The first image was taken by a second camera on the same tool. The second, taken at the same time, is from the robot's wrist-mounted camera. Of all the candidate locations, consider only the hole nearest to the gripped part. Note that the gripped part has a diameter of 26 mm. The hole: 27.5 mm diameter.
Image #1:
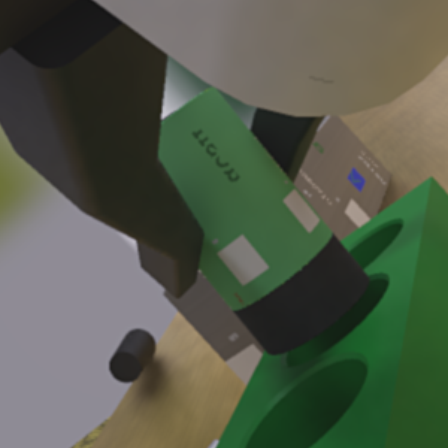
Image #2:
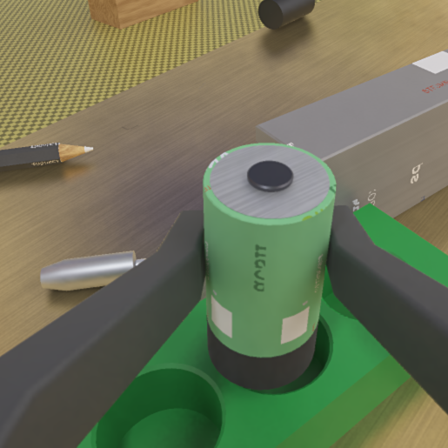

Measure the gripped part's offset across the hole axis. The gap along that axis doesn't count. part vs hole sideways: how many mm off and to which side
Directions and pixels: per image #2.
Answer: 3 mm, left
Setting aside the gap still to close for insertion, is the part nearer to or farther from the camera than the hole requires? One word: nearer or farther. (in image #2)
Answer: nearer
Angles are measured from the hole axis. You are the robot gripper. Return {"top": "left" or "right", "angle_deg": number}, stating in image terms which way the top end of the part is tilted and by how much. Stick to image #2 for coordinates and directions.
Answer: {"top": "right", "angle_deg": 3}
